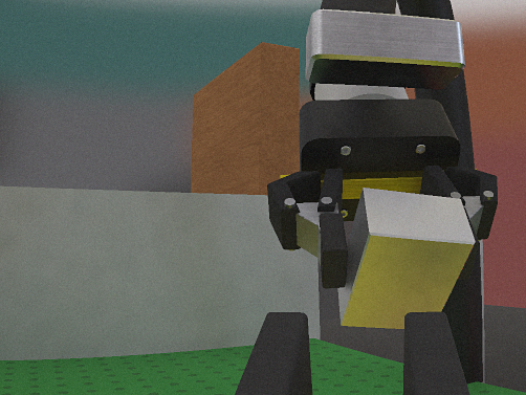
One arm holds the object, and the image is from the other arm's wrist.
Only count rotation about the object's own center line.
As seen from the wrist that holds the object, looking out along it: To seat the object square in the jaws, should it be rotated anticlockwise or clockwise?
clockwise

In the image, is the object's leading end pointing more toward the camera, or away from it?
toward
